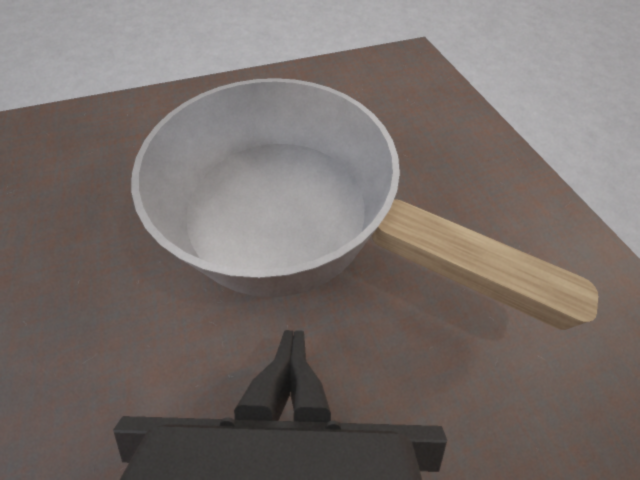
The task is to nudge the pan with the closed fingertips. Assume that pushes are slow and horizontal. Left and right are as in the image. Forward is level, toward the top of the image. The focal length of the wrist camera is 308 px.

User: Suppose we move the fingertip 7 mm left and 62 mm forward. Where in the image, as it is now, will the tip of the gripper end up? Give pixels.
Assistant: (286, 238)

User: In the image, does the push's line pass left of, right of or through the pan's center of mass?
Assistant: Through it

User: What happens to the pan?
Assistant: It slides along with almost no turn.

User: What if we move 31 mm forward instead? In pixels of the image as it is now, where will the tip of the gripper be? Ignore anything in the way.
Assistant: (296, 288)
